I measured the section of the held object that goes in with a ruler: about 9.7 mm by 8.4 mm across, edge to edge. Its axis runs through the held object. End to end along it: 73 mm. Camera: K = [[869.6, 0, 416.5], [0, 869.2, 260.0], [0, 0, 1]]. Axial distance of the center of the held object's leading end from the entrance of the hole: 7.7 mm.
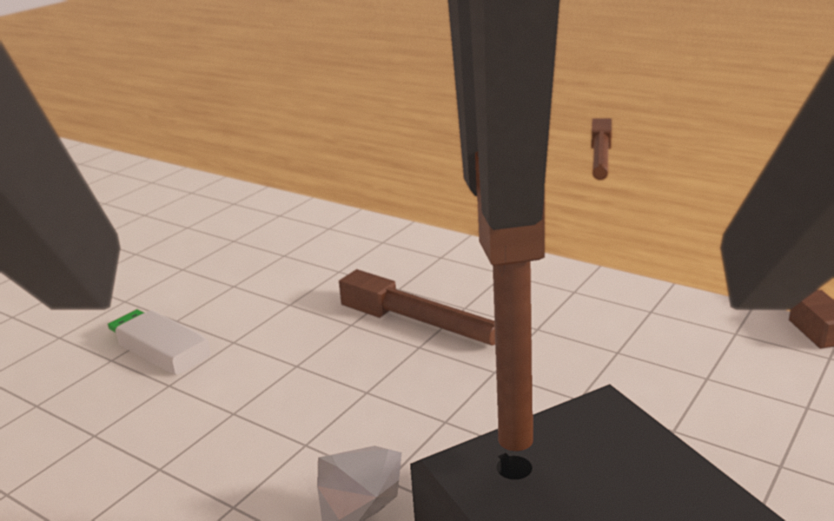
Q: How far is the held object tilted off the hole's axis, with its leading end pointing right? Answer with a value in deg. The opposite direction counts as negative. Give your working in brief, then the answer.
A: Leading end at (515, 441)
50 mm back along its center line: (511, 256)
If it were straight, that would be at (514, 258)
The difference has a component of 2.9 px left
At about 4.66 px/mm, that's 2.9 / 4.66 = 0.6 mm
Its back end leans asin(0.6 / 50) = 1° that way, so its leading end points right
Answer: 1
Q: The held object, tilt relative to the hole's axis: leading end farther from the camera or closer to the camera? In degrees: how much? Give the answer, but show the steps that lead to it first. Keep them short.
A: Leading end at (515, 441)
50 mm back along its center line: (511, 256)
If it were straight, that would be at (514, 258)
The difference has a component of 2.0 px farther from the camera
At about 2.15 px/mm, that's 2.0 / 2.15 = 0.9 mm
Its back end leans asin(0.9 / 50) = 1° that way, so its leading end points closer to the camera
Answer: closer, 1°
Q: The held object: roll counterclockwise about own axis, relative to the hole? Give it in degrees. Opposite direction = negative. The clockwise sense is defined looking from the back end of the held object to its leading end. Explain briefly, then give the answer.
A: Across its leading end, its midline runs from (499, 443) to (532, 438)
Matched to the hole, that would run from (501, 446) to (530, 435)
So it's rolled about 19° clockwise
Answer: -19
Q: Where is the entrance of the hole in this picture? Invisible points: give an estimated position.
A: (514, 467)
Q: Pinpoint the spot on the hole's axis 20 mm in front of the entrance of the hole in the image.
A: (513, 401)
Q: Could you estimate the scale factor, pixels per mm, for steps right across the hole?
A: 4.1
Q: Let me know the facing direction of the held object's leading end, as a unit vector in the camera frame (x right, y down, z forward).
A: [0.07, 0.89, 0.45]
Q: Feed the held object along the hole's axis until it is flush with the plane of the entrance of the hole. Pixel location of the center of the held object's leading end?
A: (515, 465)
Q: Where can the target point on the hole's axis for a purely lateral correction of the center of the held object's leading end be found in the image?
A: (514, 442)
